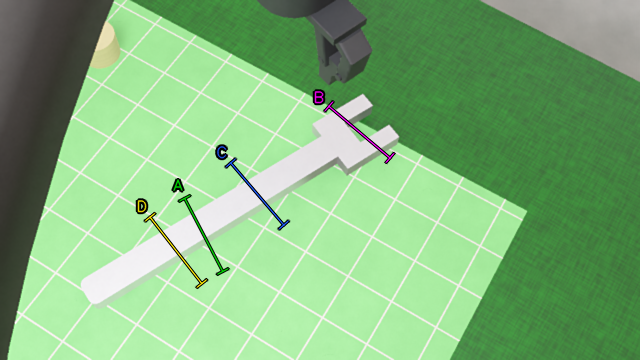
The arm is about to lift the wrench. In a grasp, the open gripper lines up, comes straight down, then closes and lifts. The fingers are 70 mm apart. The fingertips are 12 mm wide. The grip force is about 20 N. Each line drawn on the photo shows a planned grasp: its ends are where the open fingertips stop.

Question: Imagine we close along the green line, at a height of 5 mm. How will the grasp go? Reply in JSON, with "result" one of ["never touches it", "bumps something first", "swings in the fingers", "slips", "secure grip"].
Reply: {"result": "swings in the fingers"}
